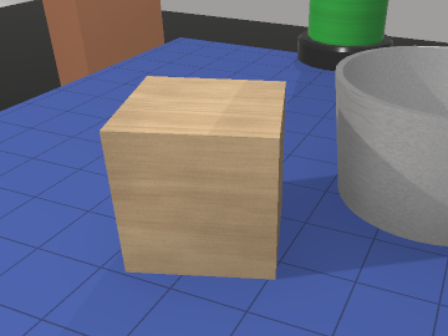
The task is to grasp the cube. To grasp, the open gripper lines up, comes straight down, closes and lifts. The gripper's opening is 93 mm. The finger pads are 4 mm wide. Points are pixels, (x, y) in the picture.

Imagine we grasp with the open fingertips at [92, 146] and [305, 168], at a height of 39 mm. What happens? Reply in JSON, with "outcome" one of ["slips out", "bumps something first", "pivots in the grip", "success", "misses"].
{"outcome": "success"}
